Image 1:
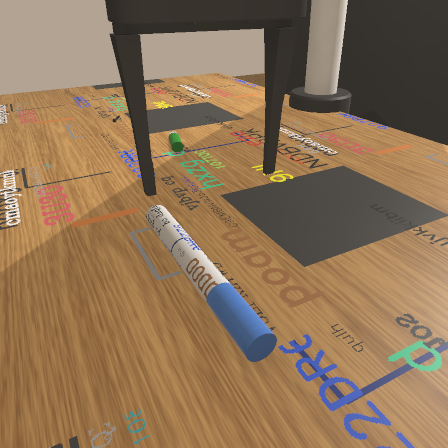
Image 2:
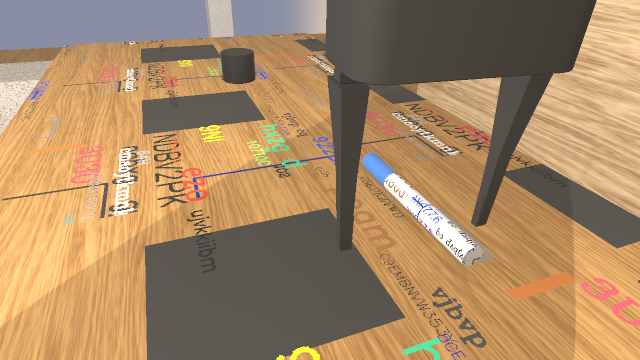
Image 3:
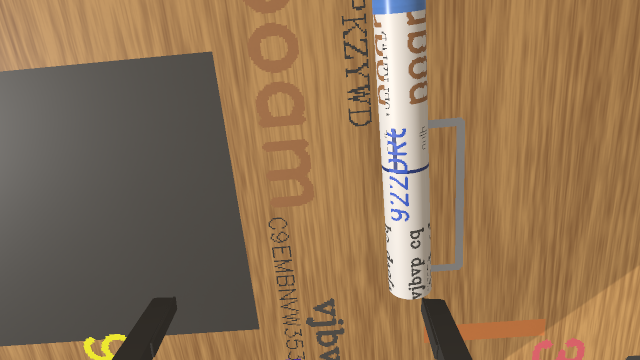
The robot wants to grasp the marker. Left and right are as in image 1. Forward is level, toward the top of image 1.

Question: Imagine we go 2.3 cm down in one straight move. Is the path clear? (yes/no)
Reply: no
